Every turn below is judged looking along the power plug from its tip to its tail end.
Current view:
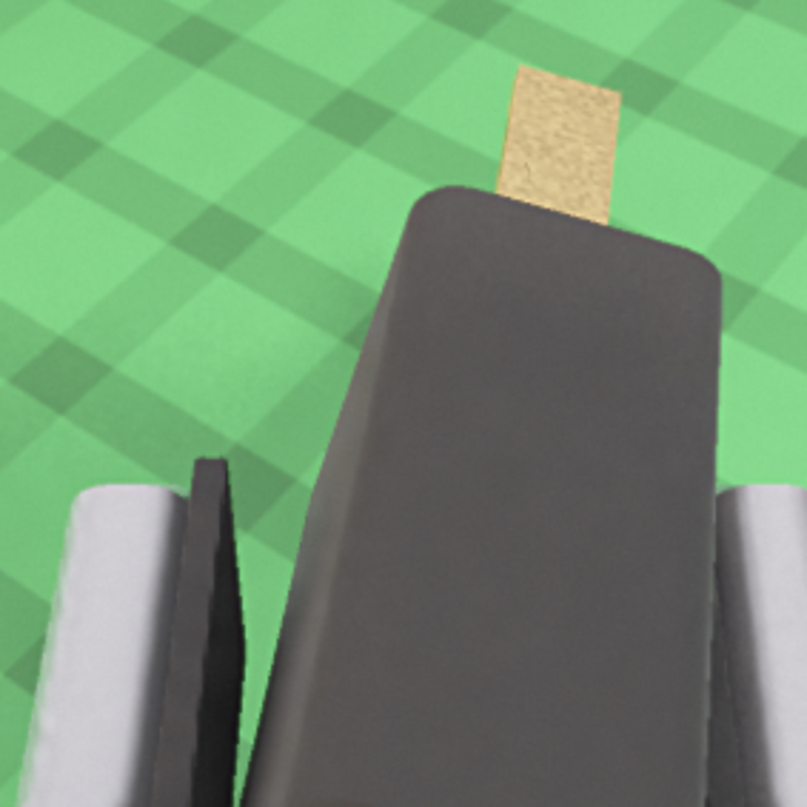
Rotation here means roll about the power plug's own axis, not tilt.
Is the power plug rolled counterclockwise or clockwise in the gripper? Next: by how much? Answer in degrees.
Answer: counterclockwise, 14 degrees
